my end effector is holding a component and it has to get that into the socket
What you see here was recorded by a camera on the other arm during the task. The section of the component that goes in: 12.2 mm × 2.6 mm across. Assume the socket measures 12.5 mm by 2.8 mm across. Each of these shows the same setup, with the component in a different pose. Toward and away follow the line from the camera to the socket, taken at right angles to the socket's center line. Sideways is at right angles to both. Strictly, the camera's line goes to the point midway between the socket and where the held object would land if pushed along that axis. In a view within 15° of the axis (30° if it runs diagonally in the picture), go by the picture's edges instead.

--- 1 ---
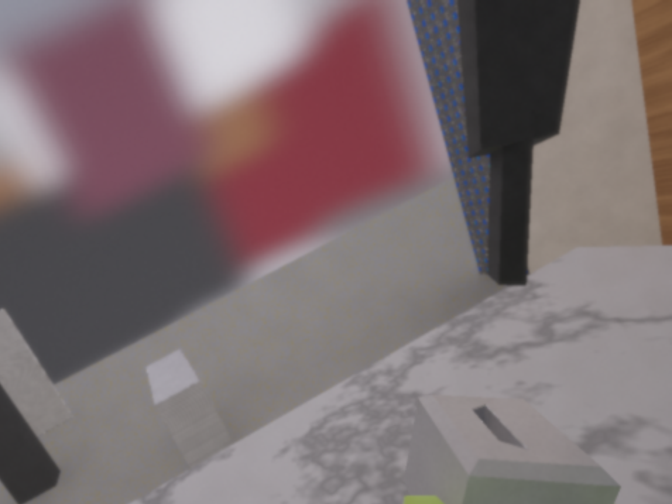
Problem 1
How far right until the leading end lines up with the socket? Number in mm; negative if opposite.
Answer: 3

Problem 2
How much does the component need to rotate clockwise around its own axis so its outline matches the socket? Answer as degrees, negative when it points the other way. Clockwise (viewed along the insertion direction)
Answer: -16

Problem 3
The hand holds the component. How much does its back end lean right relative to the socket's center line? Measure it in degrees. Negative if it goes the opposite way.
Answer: -9

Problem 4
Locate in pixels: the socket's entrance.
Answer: (495, 424)

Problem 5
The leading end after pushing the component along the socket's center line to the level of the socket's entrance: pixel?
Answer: (470, 422)

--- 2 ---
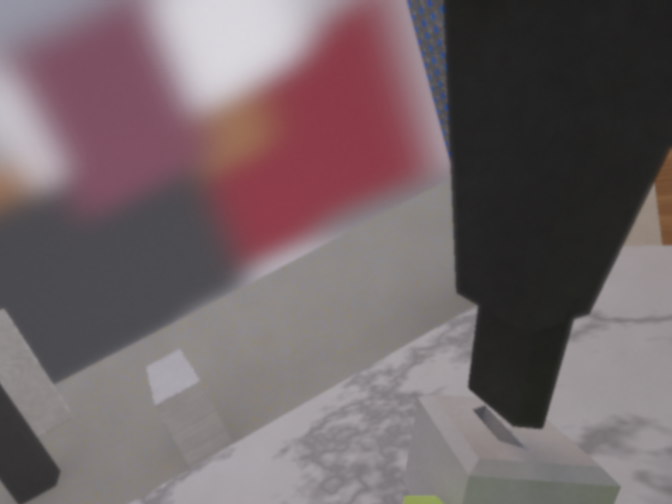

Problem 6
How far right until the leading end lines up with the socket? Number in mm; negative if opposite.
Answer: 0

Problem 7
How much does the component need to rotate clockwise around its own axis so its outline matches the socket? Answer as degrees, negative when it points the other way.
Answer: 18

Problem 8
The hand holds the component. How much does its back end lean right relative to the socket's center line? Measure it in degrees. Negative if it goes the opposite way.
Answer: -2

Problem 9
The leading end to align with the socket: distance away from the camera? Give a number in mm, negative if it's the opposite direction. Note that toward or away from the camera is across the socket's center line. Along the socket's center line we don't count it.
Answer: 5

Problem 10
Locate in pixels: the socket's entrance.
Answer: (495, 424)

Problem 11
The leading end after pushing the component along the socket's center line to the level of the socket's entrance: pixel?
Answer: (488, 437)

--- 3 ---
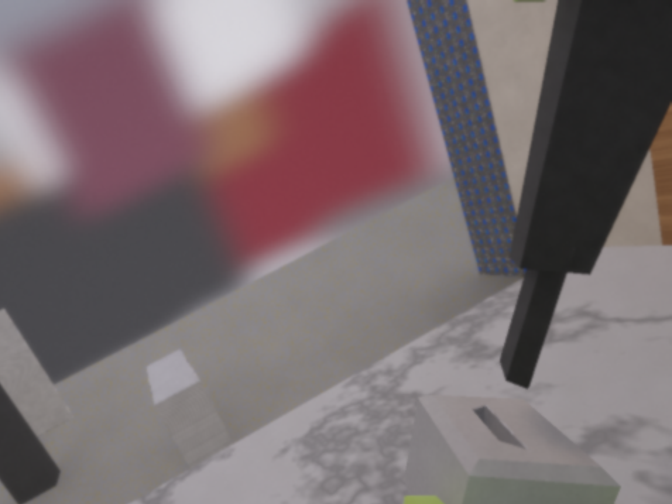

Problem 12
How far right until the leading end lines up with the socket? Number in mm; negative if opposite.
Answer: 0

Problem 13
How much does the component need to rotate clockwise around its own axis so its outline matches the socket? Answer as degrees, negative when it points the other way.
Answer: -20

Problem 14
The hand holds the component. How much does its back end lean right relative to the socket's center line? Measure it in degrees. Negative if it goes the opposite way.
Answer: 2

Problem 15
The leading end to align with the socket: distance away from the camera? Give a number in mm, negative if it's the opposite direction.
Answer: -4

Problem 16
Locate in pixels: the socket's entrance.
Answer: (495, 424)

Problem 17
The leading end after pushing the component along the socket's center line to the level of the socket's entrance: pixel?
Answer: (501, 413)

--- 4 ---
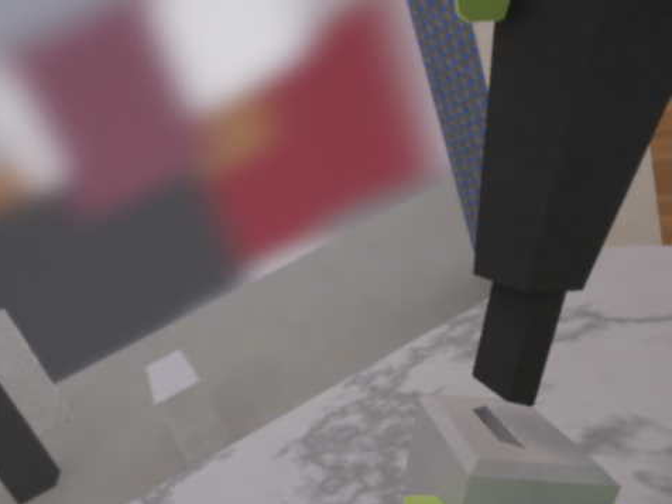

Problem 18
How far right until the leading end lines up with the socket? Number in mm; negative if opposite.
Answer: 1

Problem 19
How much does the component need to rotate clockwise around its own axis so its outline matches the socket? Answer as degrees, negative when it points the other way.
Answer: 8

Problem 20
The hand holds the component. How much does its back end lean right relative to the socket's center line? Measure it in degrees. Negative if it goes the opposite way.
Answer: 0

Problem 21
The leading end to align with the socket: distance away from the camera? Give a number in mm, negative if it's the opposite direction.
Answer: -2

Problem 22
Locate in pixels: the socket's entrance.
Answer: (495, 424)

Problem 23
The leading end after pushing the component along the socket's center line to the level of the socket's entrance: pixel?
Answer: (489, 417)
